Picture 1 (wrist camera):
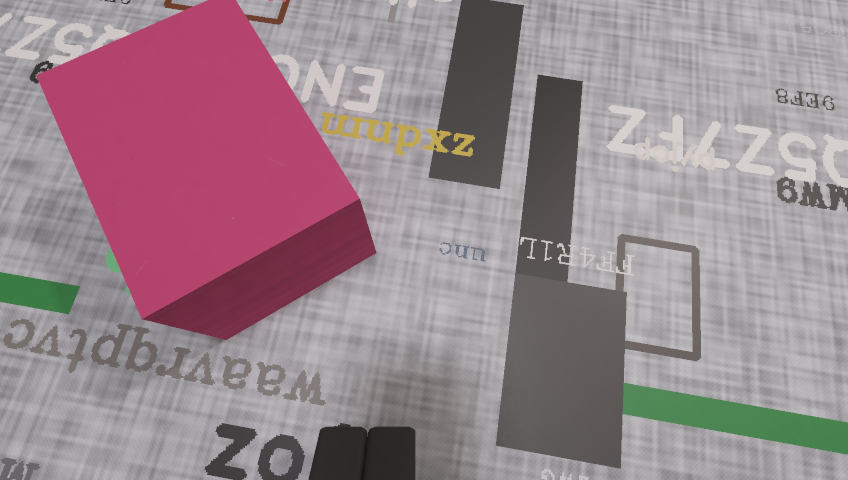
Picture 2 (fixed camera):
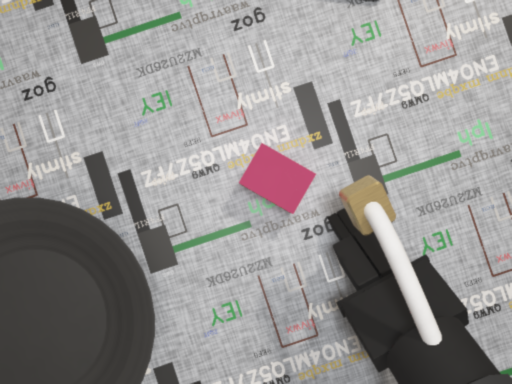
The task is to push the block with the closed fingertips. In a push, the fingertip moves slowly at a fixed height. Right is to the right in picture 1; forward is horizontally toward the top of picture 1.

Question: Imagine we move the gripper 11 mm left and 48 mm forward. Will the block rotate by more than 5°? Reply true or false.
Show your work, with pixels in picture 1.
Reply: The push goes from [370, 455] to [330, 237].
In picture 1, it goes mostly up.
The center of mass is at [228, 175]. Projected to the push's height, it's at [240, 189].
The push's line passes right of the center of mass.
Pushing up, right of the center of mass, turns it counterclockwise.
Answer: true

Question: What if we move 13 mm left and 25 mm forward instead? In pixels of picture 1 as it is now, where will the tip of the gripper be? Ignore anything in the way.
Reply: [319, 334]

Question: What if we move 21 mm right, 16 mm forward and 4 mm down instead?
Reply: [463, 376]
